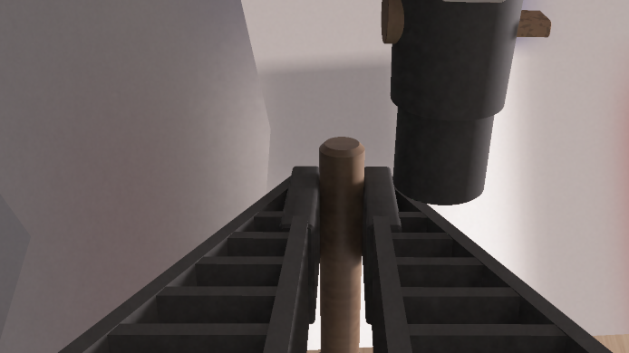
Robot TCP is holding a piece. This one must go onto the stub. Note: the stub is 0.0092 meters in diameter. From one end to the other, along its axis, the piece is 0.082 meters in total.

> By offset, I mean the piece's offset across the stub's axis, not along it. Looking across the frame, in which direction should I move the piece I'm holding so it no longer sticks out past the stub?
To the left.

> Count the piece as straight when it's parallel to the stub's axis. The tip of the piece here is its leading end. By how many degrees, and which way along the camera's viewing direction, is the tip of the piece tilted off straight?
2° away from the camera

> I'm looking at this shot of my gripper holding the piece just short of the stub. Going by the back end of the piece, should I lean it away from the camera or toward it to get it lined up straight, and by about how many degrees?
Away from the camera, 2°

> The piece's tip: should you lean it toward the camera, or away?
toward

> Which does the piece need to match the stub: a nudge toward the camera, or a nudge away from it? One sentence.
It needs a nudge away from the camera.

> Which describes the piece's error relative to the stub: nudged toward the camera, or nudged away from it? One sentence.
It's nudged toward the camera.

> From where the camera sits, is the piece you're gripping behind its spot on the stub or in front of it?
In front
